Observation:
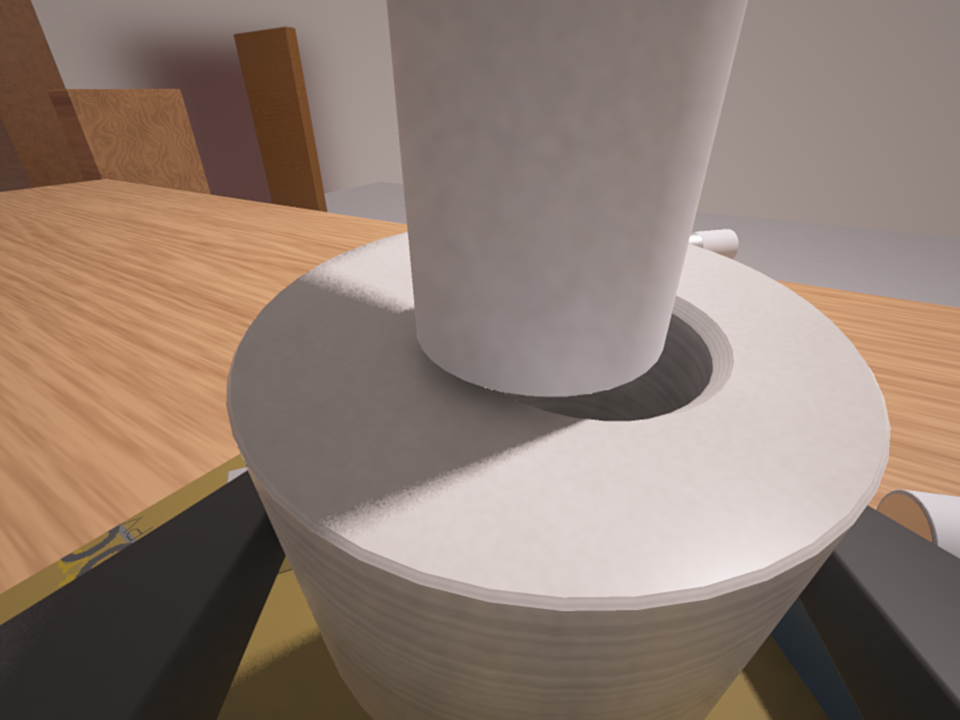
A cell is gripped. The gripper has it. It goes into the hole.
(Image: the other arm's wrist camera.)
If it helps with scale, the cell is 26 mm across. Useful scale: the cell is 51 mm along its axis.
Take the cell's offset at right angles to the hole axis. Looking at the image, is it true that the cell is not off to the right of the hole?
Yes

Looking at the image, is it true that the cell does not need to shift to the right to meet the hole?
No

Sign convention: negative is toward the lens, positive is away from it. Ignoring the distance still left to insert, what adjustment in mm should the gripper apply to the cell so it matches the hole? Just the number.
2.8

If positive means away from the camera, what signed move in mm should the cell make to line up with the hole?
+2.8 mm

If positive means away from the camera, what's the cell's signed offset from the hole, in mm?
-2.8 mm

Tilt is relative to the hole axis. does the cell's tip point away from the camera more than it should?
no
